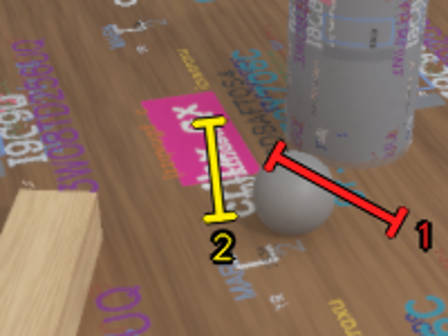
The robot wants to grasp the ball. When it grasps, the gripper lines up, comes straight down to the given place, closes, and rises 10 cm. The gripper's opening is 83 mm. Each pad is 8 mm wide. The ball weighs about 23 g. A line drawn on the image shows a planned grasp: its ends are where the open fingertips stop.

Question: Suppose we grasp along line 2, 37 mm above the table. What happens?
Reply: The fingers miss it, and close on air.
